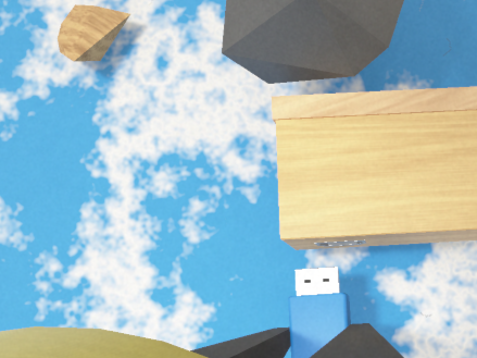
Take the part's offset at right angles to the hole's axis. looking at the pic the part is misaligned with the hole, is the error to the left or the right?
to the left
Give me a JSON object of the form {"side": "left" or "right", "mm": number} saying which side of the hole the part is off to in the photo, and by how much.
{"side": "left", "mm": 8.2}
